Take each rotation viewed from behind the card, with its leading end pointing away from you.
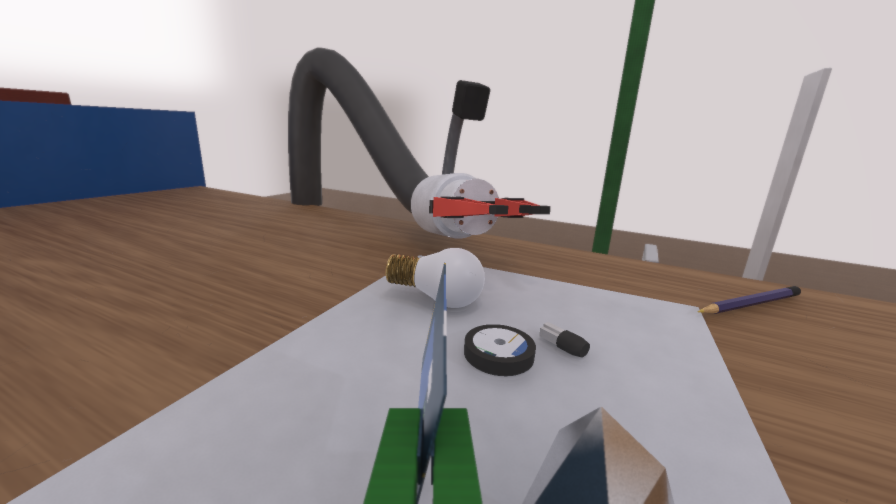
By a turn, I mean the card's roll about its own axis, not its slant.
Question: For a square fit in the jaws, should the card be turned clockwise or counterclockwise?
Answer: counterclockwise
